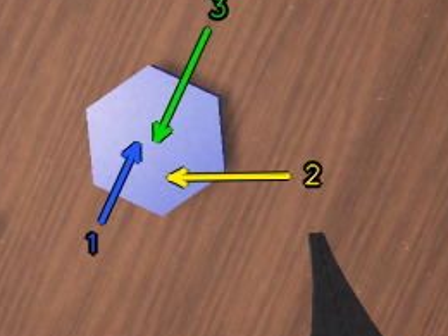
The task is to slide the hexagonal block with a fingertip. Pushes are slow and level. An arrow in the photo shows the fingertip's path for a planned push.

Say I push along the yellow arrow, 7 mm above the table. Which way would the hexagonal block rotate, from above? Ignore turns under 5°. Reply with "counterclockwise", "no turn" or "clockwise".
clockwise
